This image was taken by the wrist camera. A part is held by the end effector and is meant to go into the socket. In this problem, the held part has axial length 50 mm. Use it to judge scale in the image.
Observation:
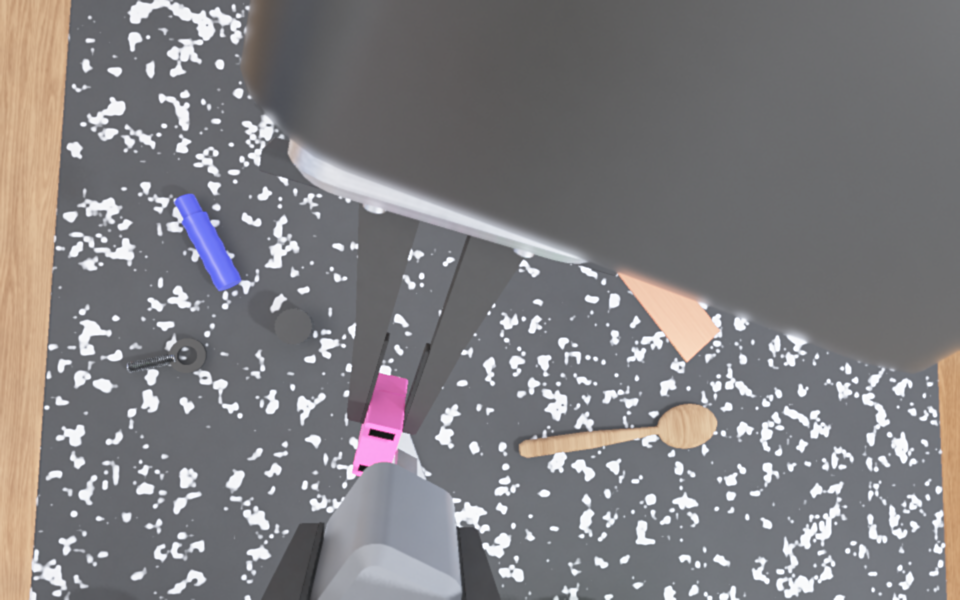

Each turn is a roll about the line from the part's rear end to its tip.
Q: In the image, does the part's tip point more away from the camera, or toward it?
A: away
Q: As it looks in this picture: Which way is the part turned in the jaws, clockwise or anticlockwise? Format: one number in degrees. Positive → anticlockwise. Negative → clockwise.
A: -29
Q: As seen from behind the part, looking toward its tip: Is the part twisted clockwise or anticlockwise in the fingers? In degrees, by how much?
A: clockwise, 29°
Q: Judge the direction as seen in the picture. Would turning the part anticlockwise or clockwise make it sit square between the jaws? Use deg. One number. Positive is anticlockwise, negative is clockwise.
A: +29
